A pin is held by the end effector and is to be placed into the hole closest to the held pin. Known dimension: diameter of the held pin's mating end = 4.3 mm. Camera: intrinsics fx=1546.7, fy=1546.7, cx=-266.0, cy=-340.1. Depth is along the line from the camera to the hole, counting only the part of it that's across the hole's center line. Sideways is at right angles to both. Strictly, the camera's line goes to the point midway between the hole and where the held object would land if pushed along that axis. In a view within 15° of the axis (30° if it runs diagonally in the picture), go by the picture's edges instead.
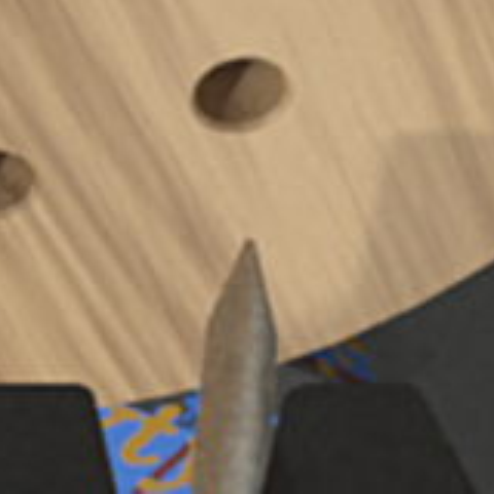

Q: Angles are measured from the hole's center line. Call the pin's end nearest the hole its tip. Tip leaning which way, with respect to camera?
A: Toward the camera.
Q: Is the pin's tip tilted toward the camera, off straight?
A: Yes.
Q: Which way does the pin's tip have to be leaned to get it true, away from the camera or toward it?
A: Away
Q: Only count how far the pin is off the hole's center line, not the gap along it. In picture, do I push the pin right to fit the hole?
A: Yes
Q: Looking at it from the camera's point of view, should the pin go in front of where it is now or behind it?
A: behind
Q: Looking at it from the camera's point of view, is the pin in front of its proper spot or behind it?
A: front
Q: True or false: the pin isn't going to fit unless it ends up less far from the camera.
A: False
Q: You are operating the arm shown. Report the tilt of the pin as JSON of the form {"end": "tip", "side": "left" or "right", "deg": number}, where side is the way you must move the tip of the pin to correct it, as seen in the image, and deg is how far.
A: {"end": "tip", "side": "left", "deg": 22}
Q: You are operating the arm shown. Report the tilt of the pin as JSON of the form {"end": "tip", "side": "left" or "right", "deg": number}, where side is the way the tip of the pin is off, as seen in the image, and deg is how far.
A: {"end": "tip", "side": "right", "deg": 22}
